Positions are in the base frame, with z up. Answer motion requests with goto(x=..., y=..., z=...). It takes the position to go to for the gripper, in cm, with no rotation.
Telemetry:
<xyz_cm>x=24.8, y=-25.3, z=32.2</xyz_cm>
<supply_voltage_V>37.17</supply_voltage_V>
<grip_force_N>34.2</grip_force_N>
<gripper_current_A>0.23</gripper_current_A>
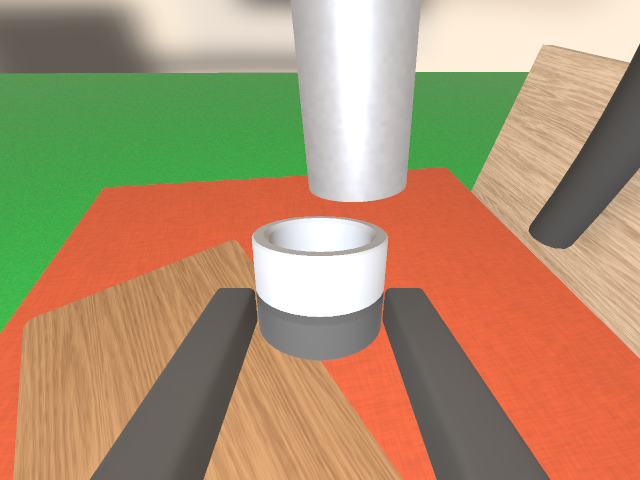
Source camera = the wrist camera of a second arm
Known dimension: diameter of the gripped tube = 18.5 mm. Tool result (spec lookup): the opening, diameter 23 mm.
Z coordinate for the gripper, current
32.2 cm
